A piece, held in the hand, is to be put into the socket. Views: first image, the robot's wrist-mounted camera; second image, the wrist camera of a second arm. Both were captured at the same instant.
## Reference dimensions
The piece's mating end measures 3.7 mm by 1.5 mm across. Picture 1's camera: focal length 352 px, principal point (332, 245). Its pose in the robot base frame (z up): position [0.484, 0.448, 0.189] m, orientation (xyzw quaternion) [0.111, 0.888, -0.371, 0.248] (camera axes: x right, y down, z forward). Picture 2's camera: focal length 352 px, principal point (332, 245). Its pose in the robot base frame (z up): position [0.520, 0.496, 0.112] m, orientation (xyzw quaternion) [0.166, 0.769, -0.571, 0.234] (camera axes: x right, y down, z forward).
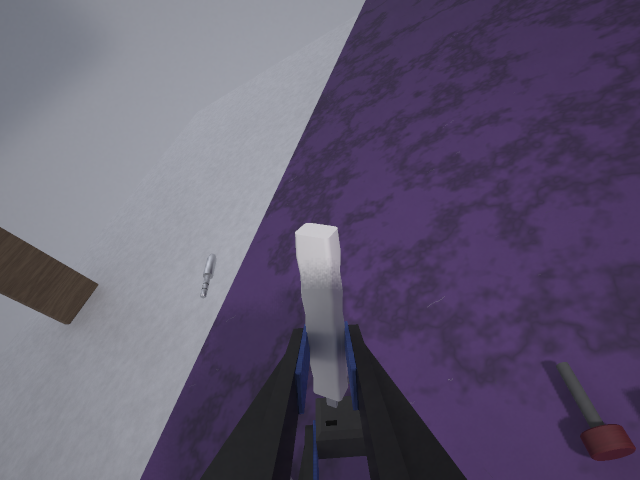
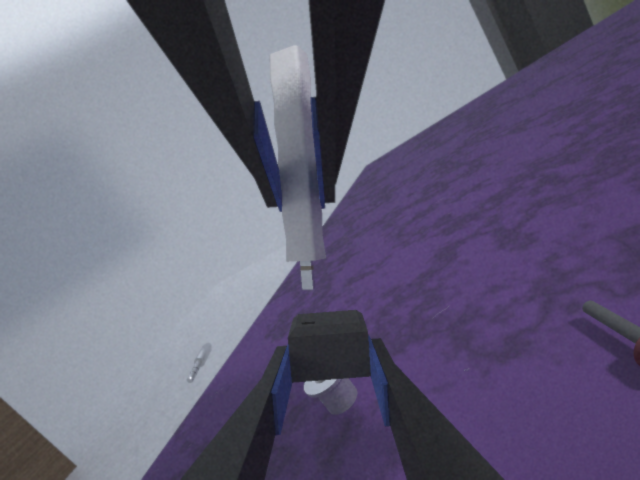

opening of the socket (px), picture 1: (331, 423)
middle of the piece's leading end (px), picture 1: (332, 404)
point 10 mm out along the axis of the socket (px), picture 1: (329, 407)
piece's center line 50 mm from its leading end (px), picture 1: (322, 291)
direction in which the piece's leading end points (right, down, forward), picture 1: [0.06, 0.87, 0.49]
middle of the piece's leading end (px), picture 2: (308, 288)
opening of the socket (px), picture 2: (308, 323)
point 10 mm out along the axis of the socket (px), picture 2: (305, 290)
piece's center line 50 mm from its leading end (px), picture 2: (294, 122)
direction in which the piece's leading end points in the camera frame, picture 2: [0.08, 1.00, 0.03]
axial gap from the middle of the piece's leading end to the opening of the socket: 10.3 mm
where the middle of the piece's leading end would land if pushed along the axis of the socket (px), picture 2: (311, 321)
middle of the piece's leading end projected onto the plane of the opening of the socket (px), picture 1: (333, 420)
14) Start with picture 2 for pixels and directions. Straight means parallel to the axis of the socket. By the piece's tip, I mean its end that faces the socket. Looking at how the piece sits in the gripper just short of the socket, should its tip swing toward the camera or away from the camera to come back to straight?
Its tip should swing 5° away from the camera.
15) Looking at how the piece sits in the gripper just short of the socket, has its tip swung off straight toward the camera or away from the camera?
Its tip has swung 5° toward the camera.
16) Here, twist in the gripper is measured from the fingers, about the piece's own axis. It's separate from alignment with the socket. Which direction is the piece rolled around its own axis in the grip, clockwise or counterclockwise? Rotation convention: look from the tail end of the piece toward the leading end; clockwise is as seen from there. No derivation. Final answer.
clockwise
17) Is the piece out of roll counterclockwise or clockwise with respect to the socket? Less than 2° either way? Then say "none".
clockwise
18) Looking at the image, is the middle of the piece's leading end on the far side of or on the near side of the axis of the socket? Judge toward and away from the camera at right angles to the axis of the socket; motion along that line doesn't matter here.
far side
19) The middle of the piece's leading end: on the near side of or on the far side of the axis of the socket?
far side
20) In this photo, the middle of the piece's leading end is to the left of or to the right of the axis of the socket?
right
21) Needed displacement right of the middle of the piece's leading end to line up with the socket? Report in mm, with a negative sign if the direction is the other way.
-1.1
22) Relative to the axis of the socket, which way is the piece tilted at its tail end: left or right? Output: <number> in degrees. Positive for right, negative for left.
0
